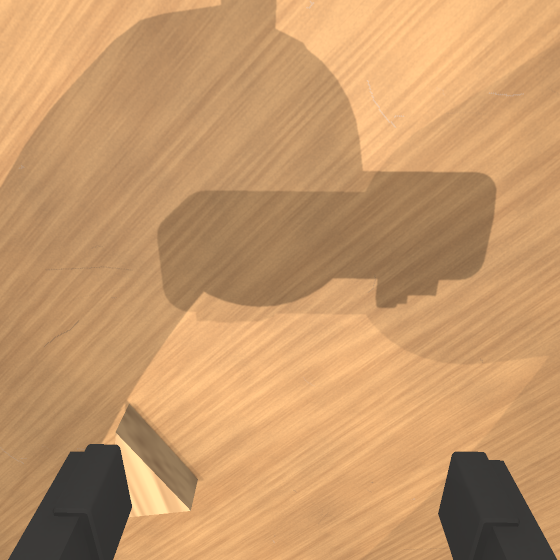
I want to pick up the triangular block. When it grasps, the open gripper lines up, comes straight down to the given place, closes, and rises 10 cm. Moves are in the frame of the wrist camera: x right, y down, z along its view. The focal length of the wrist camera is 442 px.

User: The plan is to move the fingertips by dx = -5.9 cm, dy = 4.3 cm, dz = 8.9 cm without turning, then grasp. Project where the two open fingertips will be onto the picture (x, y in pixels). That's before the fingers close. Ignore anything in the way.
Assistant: (61, 484) and (226, 487)

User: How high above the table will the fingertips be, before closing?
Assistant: 1.1 cm

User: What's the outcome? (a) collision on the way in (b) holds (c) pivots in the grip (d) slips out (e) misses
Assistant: b
